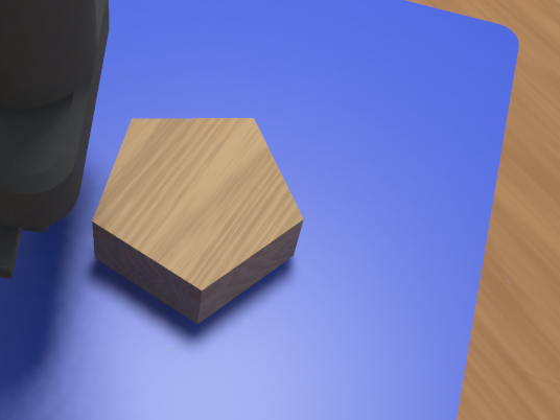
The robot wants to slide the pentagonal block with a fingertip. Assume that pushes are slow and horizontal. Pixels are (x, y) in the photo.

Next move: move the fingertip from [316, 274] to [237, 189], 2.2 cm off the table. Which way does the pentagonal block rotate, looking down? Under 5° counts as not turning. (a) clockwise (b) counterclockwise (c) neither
b
